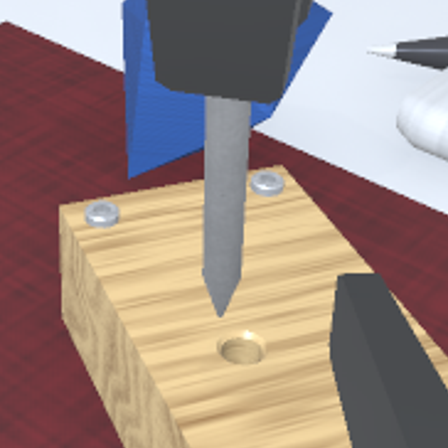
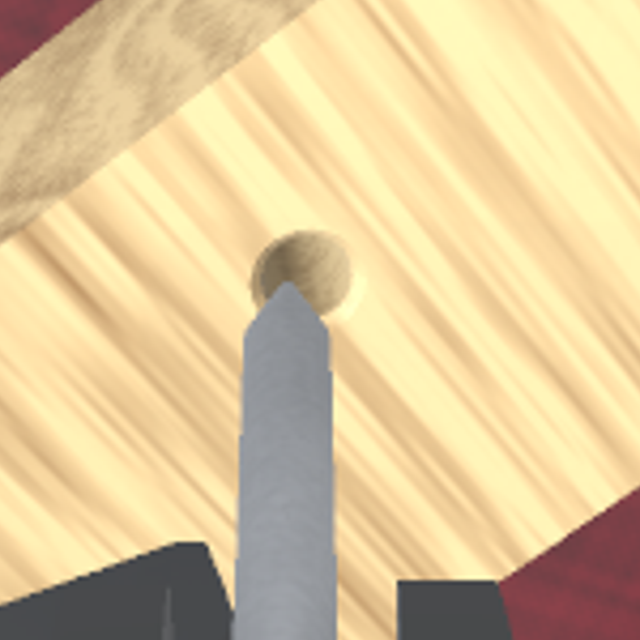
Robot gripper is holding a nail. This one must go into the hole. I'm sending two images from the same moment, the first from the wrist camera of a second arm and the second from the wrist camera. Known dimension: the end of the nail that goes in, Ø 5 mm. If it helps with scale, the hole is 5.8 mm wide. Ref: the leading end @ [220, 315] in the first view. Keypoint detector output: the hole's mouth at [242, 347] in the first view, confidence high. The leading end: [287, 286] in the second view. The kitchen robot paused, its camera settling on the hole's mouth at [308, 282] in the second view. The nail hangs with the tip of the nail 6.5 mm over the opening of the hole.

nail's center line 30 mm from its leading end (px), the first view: [227, 128]
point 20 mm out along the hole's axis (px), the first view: [256, 228]
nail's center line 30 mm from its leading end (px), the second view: [286, 553]
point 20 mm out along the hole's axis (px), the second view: [350, 448]
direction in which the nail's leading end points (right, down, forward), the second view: [-0.03, -0.59, 0.81]
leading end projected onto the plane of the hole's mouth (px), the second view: [275, 237]
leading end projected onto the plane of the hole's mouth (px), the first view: [216, 351]
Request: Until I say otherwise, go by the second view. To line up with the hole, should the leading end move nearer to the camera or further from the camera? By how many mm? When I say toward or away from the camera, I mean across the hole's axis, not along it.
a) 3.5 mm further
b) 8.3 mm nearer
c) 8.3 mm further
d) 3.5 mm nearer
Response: a
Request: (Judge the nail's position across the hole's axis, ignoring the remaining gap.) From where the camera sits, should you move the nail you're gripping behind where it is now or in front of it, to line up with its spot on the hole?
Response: Behind
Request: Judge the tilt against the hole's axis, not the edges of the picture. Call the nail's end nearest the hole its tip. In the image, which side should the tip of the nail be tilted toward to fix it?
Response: Left
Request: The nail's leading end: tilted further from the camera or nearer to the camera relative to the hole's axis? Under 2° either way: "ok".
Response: further
